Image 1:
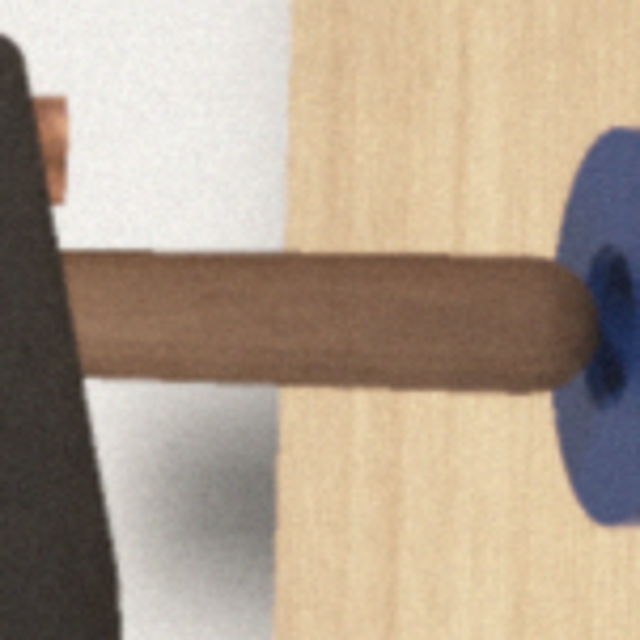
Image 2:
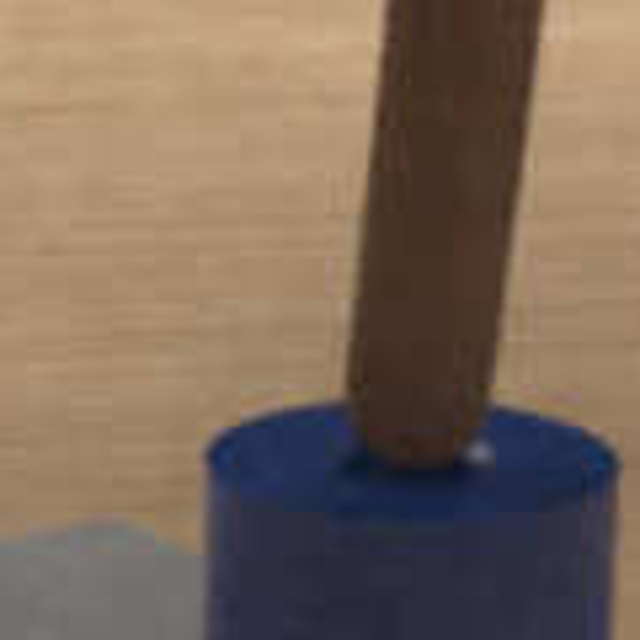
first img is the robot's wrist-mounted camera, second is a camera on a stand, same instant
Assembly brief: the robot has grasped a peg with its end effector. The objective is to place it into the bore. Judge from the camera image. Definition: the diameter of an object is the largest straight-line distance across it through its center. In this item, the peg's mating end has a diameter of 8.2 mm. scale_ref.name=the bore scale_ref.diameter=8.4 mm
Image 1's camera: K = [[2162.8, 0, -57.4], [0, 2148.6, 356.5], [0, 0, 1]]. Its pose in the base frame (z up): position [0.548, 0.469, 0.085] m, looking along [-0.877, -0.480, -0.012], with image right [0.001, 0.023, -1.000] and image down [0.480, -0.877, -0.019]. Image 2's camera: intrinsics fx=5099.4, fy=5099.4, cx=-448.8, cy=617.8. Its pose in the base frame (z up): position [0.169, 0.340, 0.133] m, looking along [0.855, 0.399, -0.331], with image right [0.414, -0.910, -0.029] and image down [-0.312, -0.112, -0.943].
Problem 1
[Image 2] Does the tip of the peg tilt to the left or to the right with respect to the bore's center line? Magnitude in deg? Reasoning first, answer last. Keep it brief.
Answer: Tip at [410, 450]
20 mm back along its center line: [446, 158]
If it were straight, that would be at [420, 102]
The difference has a component of 27.1 px to the right
At about 18.66 px/mm, that's 27.1 / 18.66 = 1.5 mm
Its rear end leans asin(1.5 / 20) = 4° that way, so its tip points to the left
So: left, 4°
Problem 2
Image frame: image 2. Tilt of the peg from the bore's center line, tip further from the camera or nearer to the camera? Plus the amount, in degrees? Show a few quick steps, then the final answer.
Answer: If it were straight, the peg would be seen about 73° from end-on
It's seen about 52° from end-on
Its rear end leans 73 - 52 = 21° nearer to the camera, so its tip points further from the camera
So: further, 21°
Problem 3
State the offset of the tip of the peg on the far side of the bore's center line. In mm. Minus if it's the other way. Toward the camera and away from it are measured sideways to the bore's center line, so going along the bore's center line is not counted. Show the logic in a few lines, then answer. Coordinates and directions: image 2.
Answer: Image 2: tip at [410, 450], bore at [410, 458]
Image 1: tip at [598, 326], bore at [606, 327]
Let g be the gap along the axis, d the offset away from image 2's camera, and s the offset to the right in image 2
s ≈ 0.0 mm
In image 2 it looks 0.5 mm out along the axis: 0.95 g + 0.3 d = 0.5
In image 1 it looks 0.5 mm out along the axis: 0.95 g - 0.3 d + 0.07 s = 0.5
Solving: g = 0.5 mm, d = 0.0 mm
So: 0.0
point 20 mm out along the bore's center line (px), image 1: [260, 320]
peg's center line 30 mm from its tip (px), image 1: [97, 314]
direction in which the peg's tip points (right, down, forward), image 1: [0.94, 0.03, -0.35]
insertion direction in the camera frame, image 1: [1.00, 0.02, 0.01]
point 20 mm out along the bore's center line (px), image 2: [420, 111]
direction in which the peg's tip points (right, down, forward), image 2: [0.01, 0.76, 0.65]
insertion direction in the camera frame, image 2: [0.03, 0.94, 0.33]
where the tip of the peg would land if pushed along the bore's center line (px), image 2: [410, 458]
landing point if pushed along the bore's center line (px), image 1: [606, 327]
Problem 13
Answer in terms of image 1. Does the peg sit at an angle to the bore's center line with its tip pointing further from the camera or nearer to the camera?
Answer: nearer
